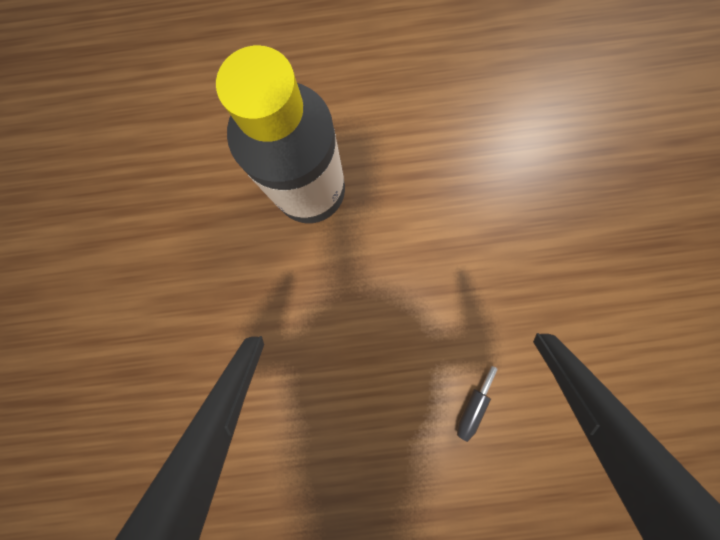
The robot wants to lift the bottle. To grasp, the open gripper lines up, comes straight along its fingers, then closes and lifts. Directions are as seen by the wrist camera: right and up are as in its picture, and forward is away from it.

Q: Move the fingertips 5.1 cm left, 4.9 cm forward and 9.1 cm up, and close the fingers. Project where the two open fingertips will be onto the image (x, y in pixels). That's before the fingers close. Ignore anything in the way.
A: (194, 142) and (377, 137)

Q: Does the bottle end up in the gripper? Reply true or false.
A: true

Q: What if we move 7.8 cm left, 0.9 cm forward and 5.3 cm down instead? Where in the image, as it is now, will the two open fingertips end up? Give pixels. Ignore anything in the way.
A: (66, 474) and (312, 474)

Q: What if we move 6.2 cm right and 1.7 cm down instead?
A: (440, 388) and (715, 386)
